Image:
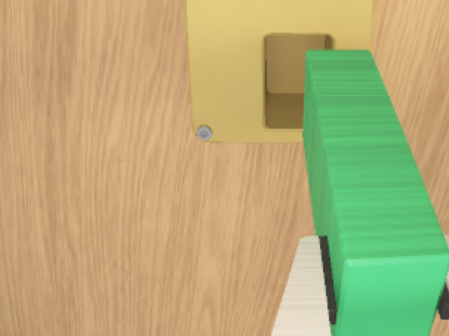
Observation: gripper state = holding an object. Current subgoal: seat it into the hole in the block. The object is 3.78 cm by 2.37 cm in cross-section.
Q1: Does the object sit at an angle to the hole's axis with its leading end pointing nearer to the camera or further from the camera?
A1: Nearer
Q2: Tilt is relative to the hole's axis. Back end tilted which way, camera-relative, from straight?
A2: Away from the camera.
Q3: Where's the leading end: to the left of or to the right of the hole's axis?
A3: Right
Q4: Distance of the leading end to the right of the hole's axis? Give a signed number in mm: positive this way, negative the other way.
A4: 13.6
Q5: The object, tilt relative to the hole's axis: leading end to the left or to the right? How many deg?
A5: Left, 1°
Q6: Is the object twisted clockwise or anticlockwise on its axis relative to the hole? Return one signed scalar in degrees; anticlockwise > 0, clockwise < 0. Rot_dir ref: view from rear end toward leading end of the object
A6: -1
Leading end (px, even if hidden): [335, 94]
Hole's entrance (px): [298, 84]
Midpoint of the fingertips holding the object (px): [373, 241]
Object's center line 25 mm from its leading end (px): [344, 130]
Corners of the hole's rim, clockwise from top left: [264, 35], [333, 35], [329, 129], [264, 129]
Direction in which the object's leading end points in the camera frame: [-0.02, -0.46, 0.89]
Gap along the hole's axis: 13.2 mm
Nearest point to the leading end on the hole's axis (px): [299, 97]
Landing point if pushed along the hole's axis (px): [332, 81]
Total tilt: 5°
